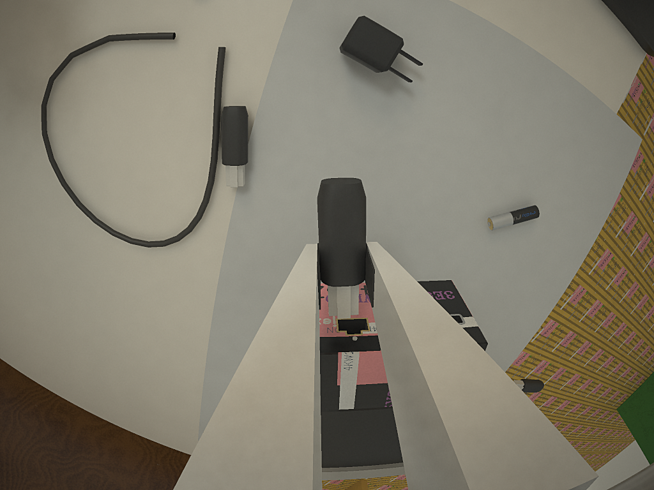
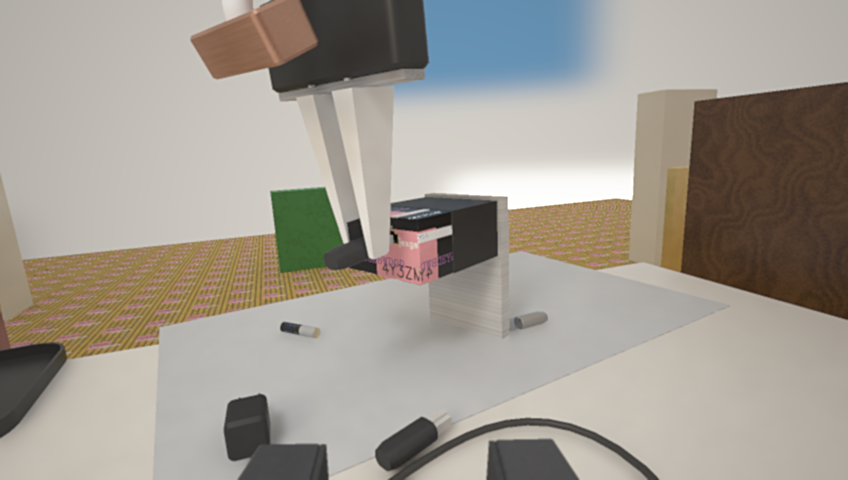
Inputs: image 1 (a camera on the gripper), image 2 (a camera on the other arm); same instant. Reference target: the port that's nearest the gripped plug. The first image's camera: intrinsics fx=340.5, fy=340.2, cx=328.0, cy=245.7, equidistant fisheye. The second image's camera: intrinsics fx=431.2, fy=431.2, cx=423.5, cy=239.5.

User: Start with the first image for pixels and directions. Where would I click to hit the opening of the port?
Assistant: (352, 324)

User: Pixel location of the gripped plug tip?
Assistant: (343, 311)

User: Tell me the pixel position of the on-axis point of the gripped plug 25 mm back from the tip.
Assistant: (342, 254)

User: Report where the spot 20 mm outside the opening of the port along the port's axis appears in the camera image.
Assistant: (355, 286)

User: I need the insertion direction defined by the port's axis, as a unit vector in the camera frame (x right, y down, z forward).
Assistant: [-0.01, 0.88, 0.47]

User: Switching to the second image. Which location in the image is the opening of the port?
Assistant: (392, 238)

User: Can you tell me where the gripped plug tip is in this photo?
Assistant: (387, 238)

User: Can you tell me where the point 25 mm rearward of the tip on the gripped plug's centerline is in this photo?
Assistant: (362, 249)

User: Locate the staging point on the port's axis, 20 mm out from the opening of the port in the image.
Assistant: (372, 243)

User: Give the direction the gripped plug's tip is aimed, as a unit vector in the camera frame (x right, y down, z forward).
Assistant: [0.63, -0.28, 0.72]

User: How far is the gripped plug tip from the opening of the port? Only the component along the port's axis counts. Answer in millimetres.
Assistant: 9 mm

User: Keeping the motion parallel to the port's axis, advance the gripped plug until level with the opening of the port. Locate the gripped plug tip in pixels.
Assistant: (396, 236)

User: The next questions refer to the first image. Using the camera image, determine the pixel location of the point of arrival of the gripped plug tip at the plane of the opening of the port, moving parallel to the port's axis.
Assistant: (342, 328)

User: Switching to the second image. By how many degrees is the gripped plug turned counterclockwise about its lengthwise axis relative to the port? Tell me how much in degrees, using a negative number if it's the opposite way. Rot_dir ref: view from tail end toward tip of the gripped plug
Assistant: -1

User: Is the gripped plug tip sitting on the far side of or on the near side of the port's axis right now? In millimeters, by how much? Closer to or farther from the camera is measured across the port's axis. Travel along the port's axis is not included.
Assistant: Near side, 5 mm

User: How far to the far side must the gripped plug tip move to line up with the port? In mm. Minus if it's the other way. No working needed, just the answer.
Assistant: 5

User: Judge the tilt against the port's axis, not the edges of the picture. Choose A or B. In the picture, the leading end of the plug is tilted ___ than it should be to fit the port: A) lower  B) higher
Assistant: B
